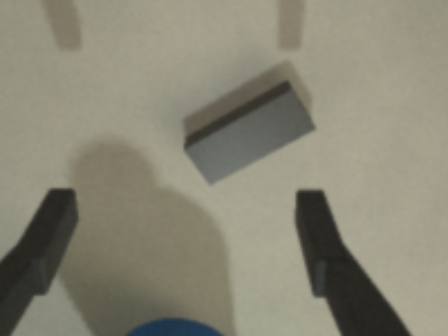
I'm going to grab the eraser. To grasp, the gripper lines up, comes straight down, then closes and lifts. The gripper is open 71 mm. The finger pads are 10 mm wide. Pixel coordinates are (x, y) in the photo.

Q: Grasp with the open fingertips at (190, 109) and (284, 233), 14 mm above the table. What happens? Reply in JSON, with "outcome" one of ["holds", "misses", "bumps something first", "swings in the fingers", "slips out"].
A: {"outcome": "misses"}
